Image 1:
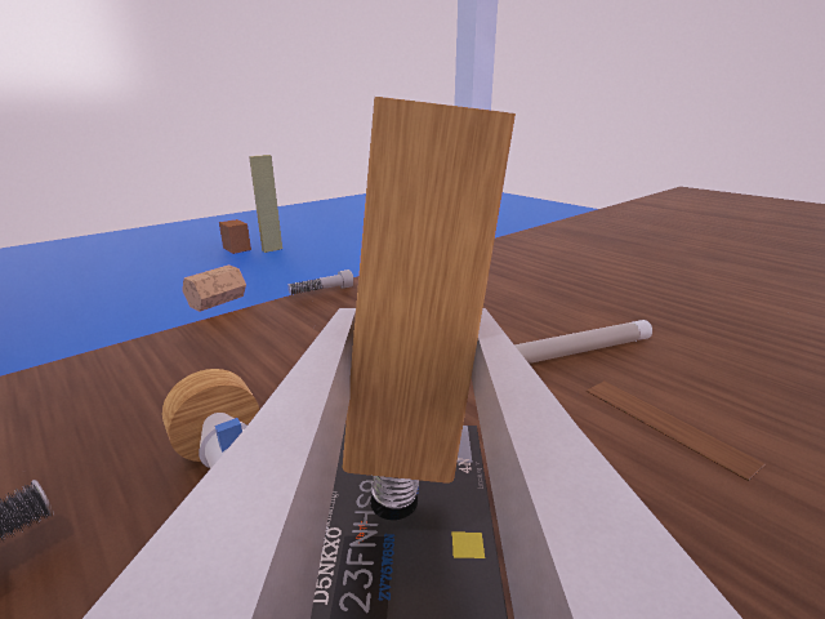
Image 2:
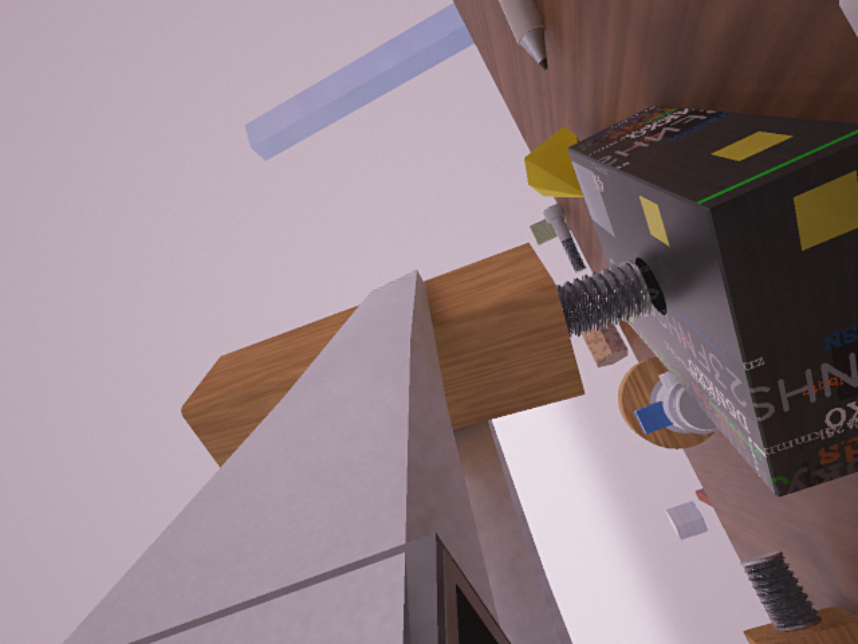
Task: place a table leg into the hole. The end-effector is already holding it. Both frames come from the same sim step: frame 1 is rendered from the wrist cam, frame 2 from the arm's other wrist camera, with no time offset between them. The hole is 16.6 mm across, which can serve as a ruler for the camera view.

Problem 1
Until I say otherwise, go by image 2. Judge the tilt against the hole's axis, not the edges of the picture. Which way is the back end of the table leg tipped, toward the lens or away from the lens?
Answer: Toward the lens
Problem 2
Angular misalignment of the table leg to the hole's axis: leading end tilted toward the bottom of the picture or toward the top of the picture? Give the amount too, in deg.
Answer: down, 6°
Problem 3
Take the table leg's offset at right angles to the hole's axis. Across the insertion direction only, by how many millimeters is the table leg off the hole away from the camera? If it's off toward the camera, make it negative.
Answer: +1.5 mm
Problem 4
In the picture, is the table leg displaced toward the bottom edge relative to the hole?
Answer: No
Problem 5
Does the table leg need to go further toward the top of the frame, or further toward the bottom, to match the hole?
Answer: Further toward the bottom
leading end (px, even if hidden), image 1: (394, 491)
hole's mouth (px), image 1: (394, 500)
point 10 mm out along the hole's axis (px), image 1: (393, 478)
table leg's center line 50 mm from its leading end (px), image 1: (409, 369)
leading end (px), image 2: (639, 287)
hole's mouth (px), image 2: (650, 286)
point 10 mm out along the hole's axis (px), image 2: (613, 301)
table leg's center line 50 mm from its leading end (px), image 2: (460, 344)
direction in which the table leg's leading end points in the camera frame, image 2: [0.94, -0.31, -0.15]
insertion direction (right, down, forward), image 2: [0.89, -0.40, -0.19]
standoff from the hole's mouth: 2.2 mm
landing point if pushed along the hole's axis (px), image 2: (647, 283)
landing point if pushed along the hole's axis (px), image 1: (394, 496)
